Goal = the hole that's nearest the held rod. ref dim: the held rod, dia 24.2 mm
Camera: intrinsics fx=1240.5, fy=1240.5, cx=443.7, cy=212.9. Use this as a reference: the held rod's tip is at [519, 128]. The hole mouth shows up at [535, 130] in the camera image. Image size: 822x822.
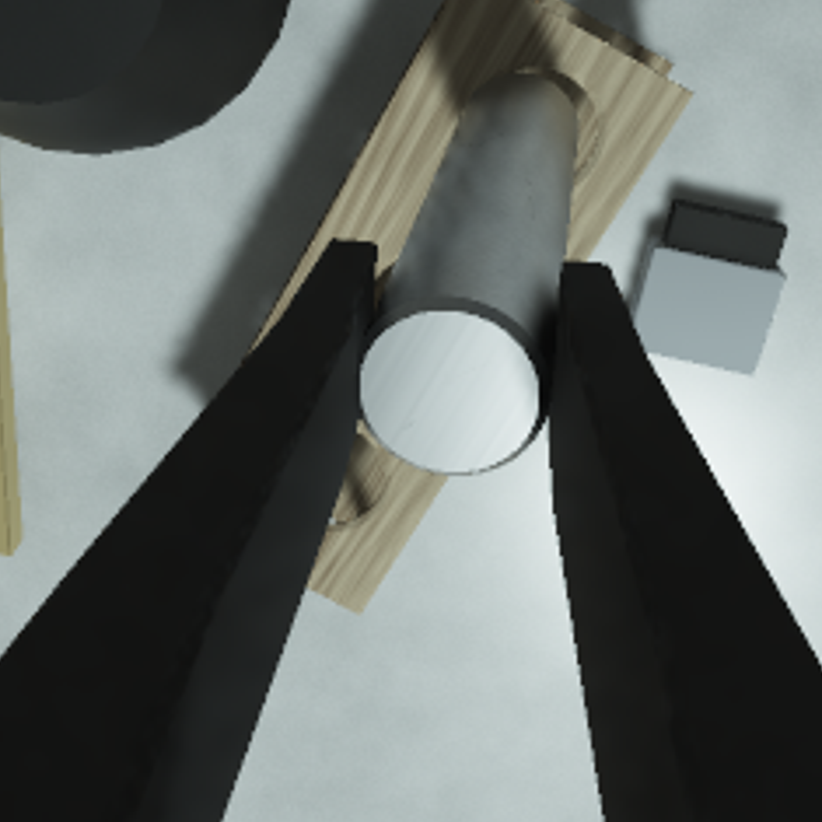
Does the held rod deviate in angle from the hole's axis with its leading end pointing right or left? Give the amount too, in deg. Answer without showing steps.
right, 5 deg
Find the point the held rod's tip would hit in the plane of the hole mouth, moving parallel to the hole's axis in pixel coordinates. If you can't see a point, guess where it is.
[519, 124]
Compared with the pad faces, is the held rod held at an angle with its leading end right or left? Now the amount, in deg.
right, 4 deg
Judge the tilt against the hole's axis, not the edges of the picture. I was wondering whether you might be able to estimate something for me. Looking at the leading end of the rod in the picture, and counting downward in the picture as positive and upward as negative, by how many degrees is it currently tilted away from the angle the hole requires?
-3°
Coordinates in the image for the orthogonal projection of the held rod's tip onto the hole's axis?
[535, 134]
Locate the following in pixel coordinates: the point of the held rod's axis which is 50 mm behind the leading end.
[497, 211]
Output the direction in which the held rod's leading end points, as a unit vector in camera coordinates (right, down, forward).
[0.13, -0.34, 0.93]
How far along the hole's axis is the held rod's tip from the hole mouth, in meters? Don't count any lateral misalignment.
Hard to tell when looking along the axis: about 0.0000 to 0.0160 m. A look from the side would settle it.
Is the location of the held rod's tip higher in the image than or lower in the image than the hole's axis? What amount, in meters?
higher, 0.0013 m
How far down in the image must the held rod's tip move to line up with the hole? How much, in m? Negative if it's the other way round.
0.0013
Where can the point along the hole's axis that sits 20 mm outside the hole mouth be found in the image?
[537, 154]
